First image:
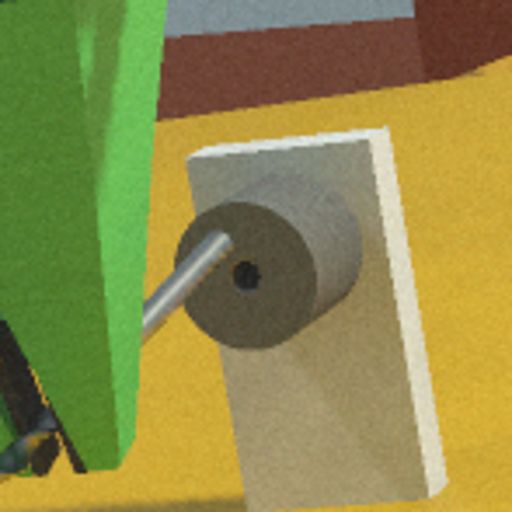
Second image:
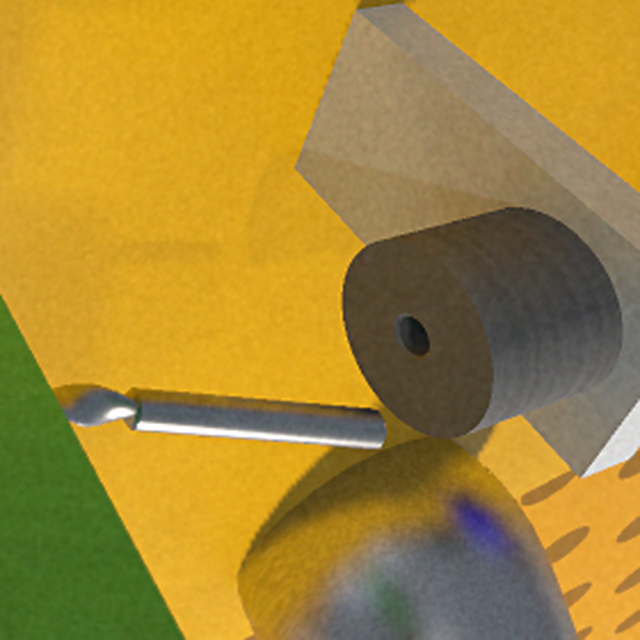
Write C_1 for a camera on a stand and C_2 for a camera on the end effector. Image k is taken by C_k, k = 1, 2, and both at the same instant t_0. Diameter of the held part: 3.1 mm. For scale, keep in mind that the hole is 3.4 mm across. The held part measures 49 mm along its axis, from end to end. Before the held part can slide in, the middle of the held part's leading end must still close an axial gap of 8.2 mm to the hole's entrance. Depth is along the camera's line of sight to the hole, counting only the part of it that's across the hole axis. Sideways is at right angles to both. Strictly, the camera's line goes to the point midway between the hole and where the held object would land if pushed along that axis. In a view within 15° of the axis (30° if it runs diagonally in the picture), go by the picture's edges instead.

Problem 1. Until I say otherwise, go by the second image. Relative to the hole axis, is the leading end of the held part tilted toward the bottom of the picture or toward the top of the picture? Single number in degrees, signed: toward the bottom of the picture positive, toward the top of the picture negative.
18
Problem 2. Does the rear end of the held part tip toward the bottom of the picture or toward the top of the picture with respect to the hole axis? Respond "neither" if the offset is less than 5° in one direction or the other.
Up
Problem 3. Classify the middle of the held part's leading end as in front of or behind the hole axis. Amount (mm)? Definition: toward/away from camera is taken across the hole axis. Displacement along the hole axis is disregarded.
1 mm in front
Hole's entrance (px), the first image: [244, 276]
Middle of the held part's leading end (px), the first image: [221, 241]
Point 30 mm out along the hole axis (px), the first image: [139, 345]
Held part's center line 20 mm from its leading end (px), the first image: [132, 335]
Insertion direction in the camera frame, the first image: [0.27, -0.21, 0.94]
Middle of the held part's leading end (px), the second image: [376, 428]
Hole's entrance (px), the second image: [411, 337]
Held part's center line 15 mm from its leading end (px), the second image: [212, 415]
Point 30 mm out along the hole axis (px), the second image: [114, 428]
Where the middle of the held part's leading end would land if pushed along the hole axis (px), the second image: [452, 402]
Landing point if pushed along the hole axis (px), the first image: [248, 225]
